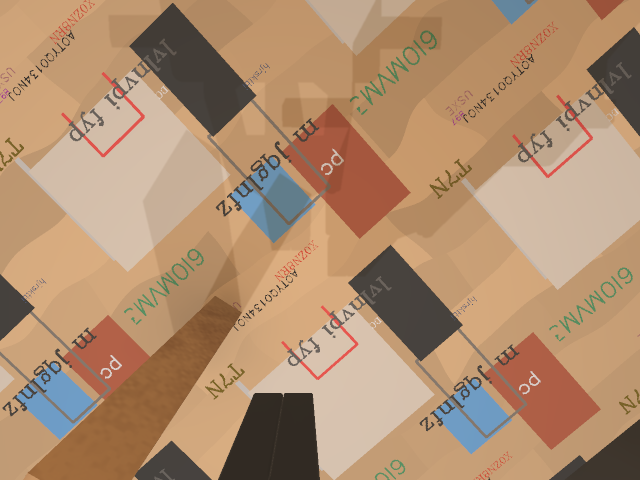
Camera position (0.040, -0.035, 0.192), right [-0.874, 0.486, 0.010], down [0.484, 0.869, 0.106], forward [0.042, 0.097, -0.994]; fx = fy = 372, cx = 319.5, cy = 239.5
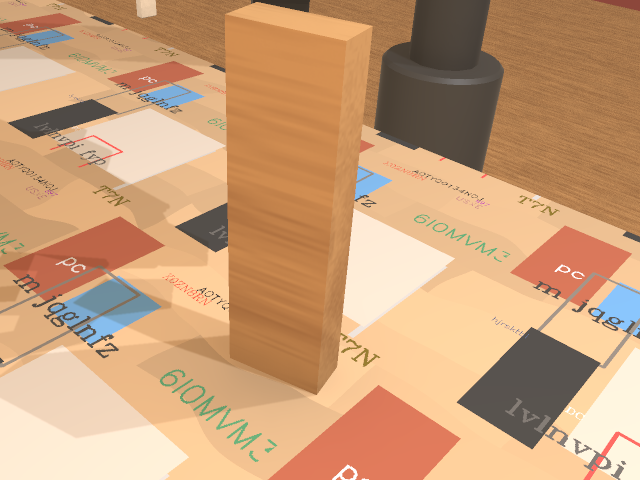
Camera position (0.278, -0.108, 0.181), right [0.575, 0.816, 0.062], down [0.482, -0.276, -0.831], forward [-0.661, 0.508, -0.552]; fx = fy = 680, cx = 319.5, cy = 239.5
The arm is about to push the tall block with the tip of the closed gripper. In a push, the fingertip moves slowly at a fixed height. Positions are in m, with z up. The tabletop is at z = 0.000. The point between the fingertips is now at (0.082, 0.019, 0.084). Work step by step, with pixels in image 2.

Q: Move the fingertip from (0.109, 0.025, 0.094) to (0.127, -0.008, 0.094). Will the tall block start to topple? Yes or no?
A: Center of mass: (289, 218)
Path: (336, 102) to (281, 142)
The push is 0.094 m up, and the edge of the base is 0.008 m past the center of mass.
Tipping takes table friction over about 0.1, and most tables have more.
Answer: Yes
